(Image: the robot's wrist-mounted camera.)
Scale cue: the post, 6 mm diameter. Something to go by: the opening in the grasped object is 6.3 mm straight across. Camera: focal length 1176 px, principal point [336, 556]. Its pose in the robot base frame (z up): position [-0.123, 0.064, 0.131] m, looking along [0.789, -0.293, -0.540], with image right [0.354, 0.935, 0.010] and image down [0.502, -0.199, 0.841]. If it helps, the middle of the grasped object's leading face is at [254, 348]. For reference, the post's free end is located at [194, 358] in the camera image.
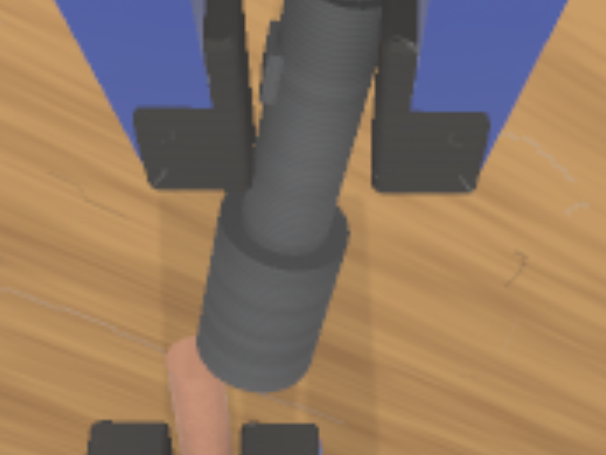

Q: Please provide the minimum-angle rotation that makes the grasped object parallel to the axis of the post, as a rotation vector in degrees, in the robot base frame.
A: [1, 0, 12]
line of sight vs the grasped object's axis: 42°

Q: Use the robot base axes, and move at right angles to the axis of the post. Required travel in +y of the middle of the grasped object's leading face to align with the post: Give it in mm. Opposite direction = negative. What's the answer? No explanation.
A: -6

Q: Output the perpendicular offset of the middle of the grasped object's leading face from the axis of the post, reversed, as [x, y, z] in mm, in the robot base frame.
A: [-2.4, -6.0, -1.7]
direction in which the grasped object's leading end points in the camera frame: [-0.22, 0.51, 0.83]

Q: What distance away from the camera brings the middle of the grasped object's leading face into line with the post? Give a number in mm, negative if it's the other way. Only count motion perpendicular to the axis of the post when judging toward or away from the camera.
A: 2

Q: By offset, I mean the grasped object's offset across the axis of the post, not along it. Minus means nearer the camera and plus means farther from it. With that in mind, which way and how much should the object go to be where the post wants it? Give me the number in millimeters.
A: +2 mm

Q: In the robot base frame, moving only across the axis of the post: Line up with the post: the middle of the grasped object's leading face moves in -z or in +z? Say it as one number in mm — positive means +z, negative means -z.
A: -2
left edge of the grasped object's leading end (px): [196, 345]
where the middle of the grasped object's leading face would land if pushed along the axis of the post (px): [255, 371]
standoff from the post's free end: 4 mm
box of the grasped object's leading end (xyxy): [196, 304, 310, 394]
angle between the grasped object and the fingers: 23°
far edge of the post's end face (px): [192, 336]
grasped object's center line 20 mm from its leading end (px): [290, 199]
